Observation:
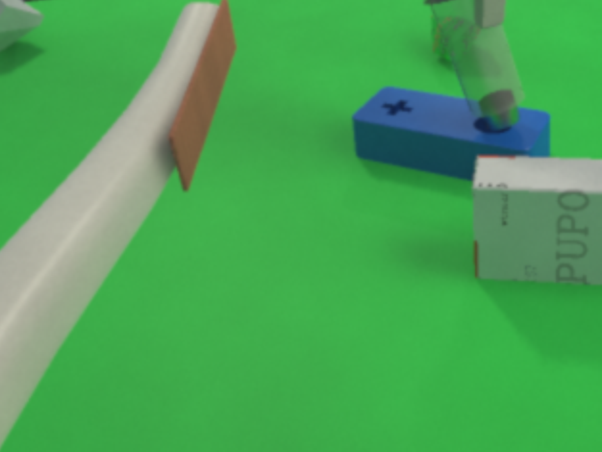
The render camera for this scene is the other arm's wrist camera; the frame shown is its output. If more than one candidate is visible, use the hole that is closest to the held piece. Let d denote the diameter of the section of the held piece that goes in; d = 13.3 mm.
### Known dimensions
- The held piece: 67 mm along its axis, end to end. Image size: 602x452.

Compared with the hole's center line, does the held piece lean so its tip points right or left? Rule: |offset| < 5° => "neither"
right

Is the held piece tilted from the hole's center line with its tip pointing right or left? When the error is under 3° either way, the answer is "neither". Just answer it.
right

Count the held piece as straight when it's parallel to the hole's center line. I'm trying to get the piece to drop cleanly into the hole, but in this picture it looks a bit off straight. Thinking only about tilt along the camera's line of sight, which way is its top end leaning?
Away from the camera

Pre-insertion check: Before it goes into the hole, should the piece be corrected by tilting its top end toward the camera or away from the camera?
Its top end should be tilted 7.9° toward the camera.
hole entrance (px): [492, 124]
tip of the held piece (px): [504, 122]
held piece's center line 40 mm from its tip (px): [469, 22]
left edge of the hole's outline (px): [473, 124]
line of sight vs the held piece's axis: 69.9°
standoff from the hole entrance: 2 mm
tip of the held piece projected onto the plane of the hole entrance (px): [504, 127]
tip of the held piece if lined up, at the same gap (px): [492, 118]
